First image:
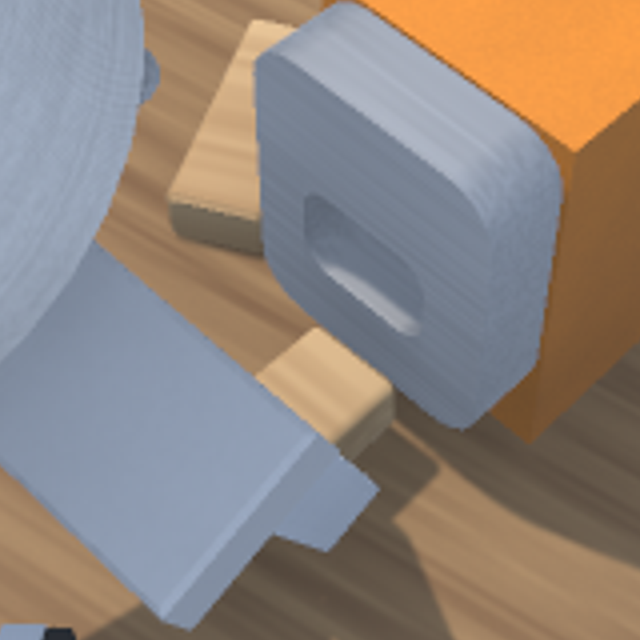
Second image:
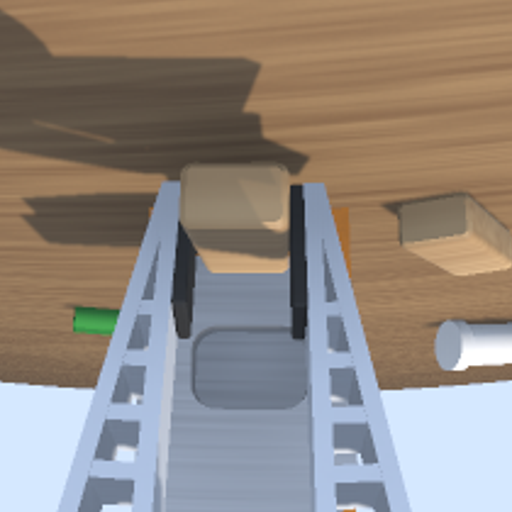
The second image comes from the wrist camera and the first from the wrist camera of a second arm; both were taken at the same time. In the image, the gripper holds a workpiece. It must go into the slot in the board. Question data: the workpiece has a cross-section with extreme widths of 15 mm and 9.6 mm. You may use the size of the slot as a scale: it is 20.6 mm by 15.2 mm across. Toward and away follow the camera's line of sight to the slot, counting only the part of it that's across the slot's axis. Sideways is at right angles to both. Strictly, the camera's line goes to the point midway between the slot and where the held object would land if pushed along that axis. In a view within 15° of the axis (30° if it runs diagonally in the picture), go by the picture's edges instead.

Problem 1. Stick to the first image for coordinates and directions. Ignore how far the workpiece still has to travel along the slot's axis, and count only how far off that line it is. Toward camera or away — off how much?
19.3 mm away from the camera.
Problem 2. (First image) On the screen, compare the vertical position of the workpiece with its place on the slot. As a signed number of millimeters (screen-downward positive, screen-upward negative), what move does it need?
-10.1 mm
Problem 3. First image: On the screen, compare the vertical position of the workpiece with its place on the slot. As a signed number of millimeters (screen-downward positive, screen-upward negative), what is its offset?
+10.1 mm
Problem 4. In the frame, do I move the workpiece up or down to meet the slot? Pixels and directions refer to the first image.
up
